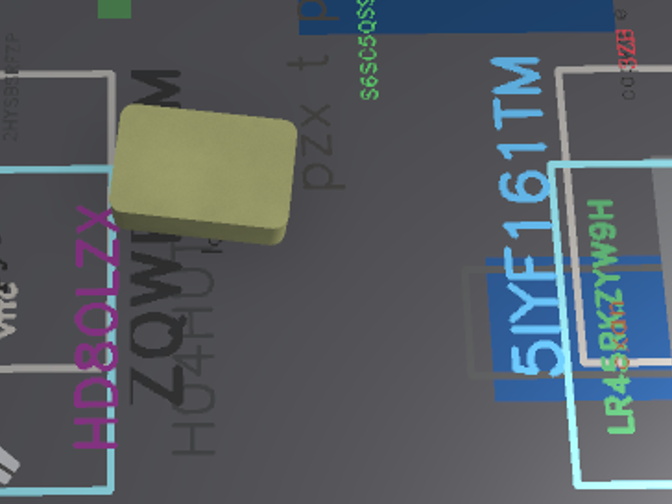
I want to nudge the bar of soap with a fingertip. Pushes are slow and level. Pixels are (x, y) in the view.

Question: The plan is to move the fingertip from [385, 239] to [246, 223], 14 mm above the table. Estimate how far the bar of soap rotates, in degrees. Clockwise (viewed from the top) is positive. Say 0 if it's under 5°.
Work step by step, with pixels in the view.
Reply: In the view, it goes mostly left.
The center of mass is at [203, 175].
The push's line passes below the center of mass.
Pushing left, below the center of mass, turns it clockwise.
Answer: 20
